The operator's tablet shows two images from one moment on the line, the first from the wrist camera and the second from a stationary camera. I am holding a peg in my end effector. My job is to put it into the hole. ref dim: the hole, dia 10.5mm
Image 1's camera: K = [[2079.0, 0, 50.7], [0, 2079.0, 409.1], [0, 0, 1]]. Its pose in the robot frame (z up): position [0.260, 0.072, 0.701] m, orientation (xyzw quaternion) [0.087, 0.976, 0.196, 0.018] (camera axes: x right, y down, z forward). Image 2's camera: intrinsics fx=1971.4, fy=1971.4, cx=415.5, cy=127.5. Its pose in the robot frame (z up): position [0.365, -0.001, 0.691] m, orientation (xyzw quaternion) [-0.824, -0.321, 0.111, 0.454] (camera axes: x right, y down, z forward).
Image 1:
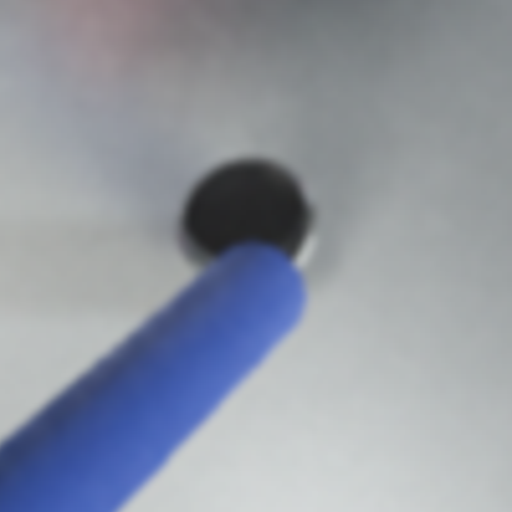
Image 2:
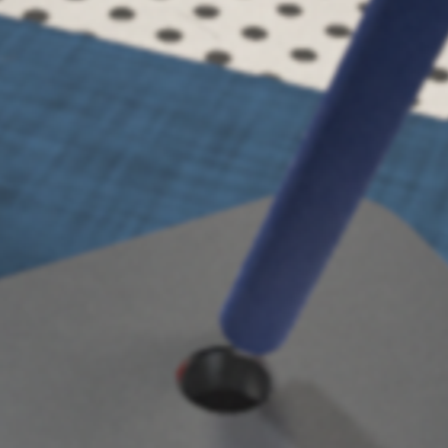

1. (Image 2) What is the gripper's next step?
Swing the peg's tail end 12° left and 19° to the far side, pivoting on its tip. Move the peg 3 mm left and 3 mm to the near side. Then slide it straight in.
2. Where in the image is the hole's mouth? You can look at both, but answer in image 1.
(247, 225)
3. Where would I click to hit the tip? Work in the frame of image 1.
(256, 294)
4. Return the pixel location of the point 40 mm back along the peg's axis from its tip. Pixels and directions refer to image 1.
(71, 468)
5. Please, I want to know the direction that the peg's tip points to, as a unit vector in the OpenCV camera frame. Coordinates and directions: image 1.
[0.37, -0.32, 0.87]
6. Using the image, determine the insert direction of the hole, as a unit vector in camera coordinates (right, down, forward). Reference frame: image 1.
[0.00, -0.39, 0.92]
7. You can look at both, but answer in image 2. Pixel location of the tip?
(254, 323)
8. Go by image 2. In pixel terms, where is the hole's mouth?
(226, 379)
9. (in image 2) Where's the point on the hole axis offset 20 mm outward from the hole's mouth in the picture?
(236, 240)
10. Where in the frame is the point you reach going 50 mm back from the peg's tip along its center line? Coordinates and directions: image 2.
(387, 62)
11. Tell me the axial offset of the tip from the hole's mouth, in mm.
6 mm
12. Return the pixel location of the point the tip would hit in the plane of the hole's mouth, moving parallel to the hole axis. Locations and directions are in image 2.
(251, 365)
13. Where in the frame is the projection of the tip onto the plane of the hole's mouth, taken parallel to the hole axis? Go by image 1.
(249, 267)
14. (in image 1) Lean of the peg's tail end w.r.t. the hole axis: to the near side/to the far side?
Near side
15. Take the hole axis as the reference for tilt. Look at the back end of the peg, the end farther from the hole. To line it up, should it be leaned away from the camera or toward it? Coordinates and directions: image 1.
Away
